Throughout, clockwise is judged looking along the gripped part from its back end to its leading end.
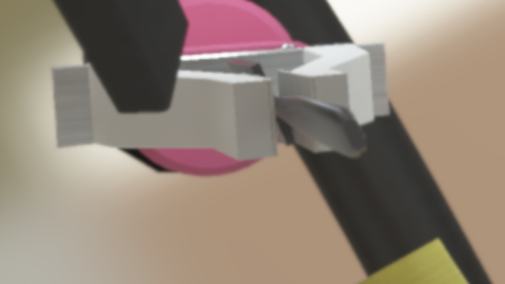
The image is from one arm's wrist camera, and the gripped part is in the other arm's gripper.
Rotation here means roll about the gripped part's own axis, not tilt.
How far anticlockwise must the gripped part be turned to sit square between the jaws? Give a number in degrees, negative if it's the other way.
20.6
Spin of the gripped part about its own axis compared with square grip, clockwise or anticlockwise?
Clockwise
